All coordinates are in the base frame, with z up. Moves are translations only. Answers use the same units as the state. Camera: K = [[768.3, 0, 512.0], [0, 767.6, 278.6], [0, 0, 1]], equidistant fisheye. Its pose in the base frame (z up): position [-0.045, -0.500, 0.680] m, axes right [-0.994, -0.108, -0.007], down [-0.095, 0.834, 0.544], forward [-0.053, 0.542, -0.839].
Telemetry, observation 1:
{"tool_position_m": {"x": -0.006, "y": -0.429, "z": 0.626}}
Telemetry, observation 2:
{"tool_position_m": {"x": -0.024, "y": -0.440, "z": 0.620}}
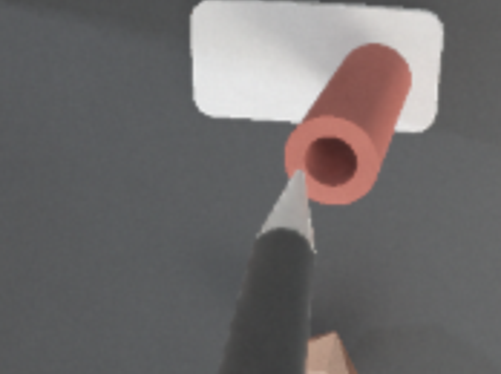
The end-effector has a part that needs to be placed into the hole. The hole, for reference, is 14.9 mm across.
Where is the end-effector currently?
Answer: {"x": -0.024, "y": -0.440, "z": 0.620}
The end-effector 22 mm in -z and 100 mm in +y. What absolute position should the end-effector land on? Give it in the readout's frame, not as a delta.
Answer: {"x": -0.024, "y": -0.340, "z": 0.598}
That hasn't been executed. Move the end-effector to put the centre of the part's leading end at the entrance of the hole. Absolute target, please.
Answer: {"x": -0.025, "y": -0.429, "z": 0.589}
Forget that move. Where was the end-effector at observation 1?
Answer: {"x": -0.006, "y": -0.429, "z": 0.626}
